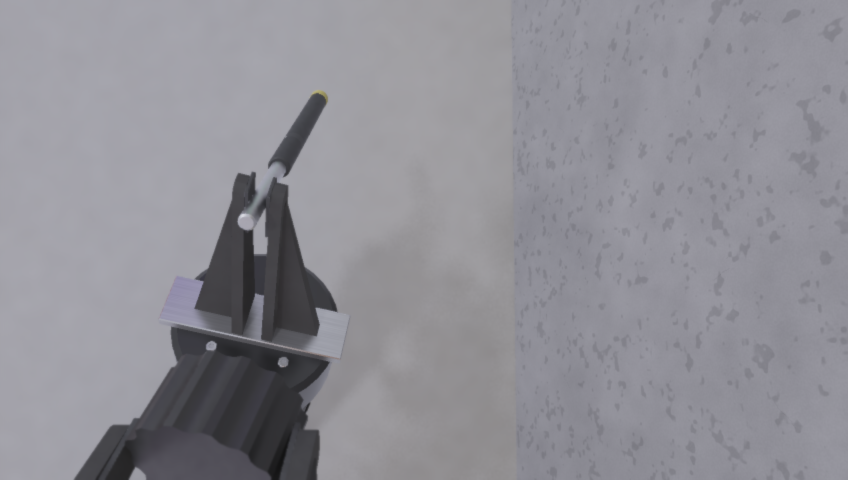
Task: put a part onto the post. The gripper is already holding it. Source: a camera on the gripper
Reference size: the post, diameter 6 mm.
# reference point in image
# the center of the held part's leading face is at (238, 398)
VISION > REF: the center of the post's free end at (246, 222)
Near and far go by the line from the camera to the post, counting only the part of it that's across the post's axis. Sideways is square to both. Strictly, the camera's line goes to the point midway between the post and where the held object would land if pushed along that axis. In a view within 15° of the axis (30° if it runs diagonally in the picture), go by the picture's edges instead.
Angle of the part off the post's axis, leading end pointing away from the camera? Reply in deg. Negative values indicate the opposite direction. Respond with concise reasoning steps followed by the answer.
Leading end at (238, 398)
20 mm back along its center line: (201, 473)
If it were straight, that would be at (214, 461)
The difference has a component of 18.9 px away from the camera
At about 3.32 px/mm, that's 18.9 / 3.32 = 5.7 mm
Its back end leans asin(5.7 / 20) = 17° that way, so its leading end points toward the camera
=> -17

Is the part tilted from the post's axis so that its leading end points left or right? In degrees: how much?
right, 4°

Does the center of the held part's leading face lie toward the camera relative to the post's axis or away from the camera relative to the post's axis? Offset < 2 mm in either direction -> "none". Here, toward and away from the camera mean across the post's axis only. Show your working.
Leading end at (238, 398), post at (246, 222)
Gap along the axis ≈ 66.1 mm
Pushed straight on, it lands at (291, 264)
Its miss has a component of 19.5 px away from the camera
Scale that way ≈ 2.63 px/mm
Offset = 19.5 / 2.63 = 7.4 mm
=> away

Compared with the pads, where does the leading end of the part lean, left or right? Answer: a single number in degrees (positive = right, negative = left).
11

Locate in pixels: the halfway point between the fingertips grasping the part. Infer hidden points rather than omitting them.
(219, 433)

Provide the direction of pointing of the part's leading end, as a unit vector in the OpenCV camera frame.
[0.20, -0.63, 0.75]

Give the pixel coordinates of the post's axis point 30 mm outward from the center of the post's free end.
(219, 269)
